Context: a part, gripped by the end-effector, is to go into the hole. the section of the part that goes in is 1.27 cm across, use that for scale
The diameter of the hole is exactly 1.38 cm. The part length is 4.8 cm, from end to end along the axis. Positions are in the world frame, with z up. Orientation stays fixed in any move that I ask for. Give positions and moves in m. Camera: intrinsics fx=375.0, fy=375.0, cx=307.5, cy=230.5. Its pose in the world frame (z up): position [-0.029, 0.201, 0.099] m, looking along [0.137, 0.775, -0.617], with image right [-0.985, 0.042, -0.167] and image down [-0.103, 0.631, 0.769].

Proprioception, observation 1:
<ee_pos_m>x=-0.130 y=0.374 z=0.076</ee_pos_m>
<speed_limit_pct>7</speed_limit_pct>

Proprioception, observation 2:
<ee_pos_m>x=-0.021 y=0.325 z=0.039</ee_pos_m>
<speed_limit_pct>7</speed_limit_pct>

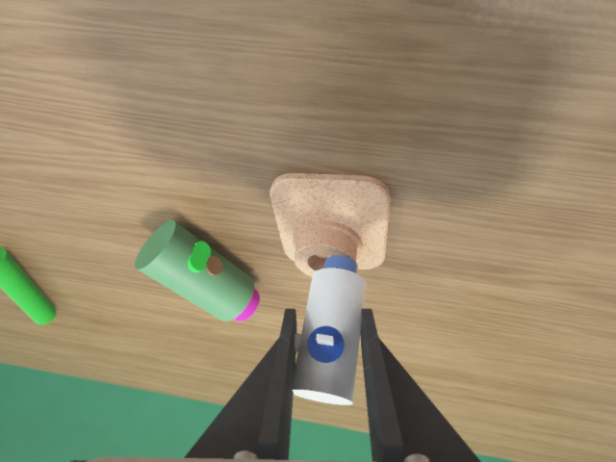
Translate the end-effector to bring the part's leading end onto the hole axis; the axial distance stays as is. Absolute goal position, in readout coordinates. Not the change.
x=-0.014 y=0.331 z=0.039

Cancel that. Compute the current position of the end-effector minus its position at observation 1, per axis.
x=0.109 y=-0.049 z=-0.037

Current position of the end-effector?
x=-0.021 y=0.325 z=0.039

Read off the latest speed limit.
7%
